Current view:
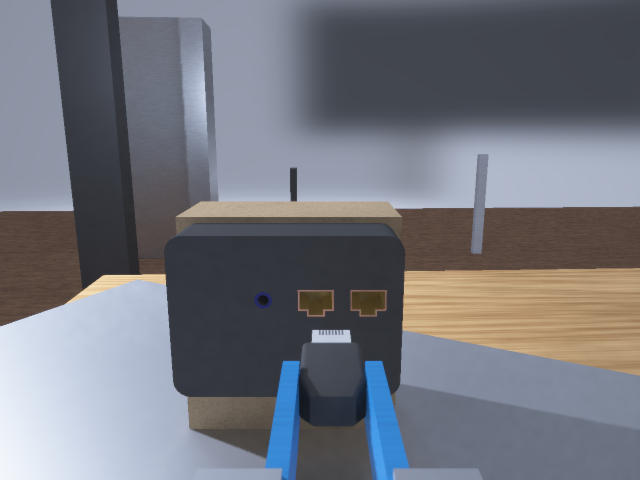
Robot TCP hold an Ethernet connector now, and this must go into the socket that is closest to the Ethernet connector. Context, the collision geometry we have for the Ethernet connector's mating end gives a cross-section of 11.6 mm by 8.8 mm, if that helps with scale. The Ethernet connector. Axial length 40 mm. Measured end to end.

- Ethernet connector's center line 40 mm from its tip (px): (333, 410)
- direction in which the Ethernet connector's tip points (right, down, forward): [0.00, -0.21, 0.98]
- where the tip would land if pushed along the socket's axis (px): (329, 309)
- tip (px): (330, 339)
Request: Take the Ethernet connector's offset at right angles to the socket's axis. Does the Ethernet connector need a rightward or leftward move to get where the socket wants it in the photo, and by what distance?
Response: Leftward, 5.1 mm
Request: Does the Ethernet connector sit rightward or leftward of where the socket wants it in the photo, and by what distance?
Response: Rightward, 5.1 mm
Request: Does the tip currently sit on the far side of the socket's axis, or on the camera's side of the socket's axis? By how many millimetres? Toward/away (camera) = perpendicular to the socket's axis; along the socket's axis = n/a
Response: far side, 3.7 mm
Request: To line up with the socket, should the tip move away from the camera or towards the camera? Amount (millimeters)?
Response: towards, 3.7 mm
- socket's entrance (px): (315, 300)
